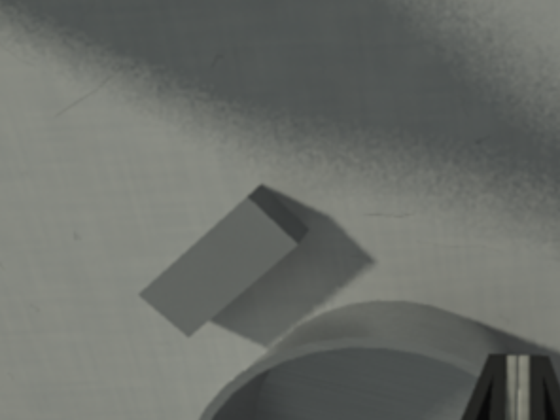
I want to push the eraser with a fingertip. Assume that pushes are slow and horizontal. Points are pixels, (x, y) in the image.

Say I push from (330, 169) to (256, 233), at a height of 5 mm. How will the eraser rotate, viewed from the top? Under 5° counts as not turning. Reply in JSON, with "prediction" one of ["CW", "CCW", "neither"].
{"prediction": "neither"}
